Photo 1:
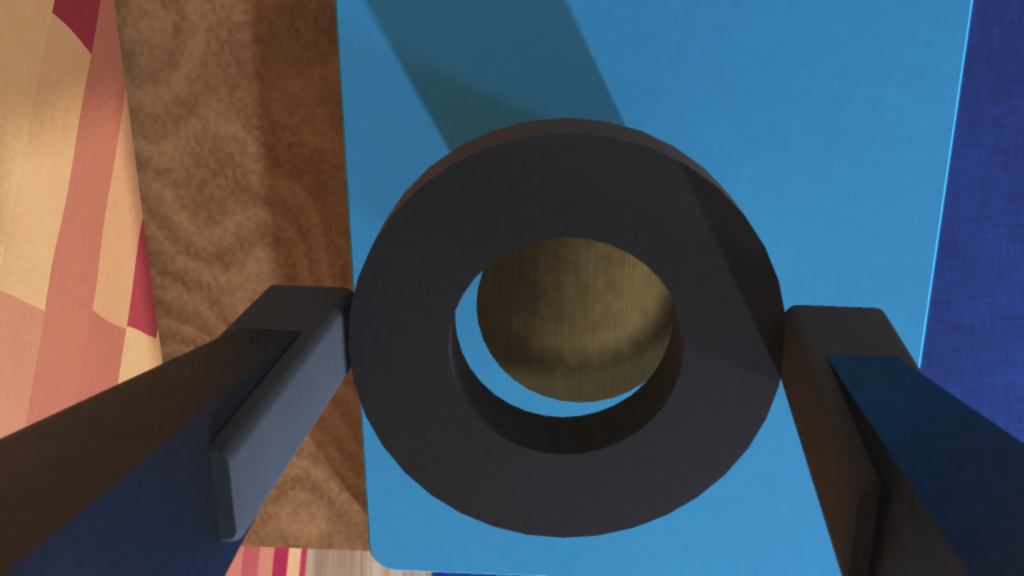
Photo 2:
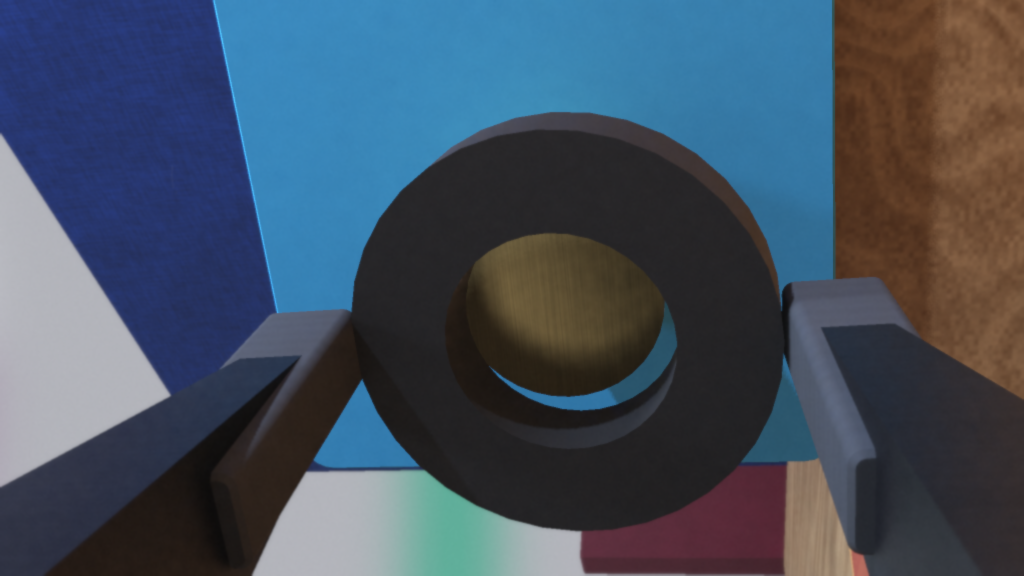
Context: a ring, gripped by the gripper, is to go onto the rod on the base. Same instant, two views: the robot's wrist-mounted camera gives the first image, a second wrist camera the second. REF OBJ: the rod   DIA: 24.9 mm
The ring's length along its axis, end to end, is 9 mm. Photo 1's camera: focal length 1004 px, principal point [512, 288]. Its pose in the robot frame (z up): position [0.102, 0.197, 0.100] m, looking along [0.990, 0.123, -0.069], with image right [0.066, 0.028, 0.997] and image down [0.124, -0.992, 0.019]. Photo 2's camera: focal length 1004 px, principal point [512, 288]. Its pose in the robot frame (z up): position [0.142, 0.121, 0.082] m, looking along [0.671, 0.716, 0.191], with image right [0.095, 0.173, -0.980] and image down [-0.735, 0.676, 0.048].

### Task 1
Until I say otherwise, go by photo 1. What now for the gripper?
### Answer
Tilt the ring's rear end 3 degrees left, pivoting on its leading end. Shift the ring 1.8 mm right. Then push it straight on.
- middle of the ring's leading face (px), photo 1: [563, 319]
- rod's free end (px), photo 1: [579, 308]
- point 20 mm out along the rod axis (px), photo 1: [578, 379]
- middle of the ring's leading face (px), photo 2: [571, 312]
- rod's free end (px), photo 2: [559, 303]
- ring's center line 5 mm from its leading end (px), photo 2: [564, 329]
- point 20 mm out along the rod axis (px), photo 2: [536, 375]
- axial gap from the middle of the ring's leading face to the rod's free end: 3.4 mm
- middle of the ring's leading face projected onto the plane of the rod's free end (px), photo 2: [574, 302]
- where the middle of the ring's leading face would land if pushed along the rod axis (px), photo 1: [564, 308]
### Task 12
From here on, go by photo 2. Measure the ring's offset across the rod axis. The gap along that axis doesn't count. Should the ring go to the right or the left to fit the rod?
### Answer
It should go to the left.
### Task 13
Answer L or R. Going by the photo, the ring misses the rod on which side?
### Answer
R
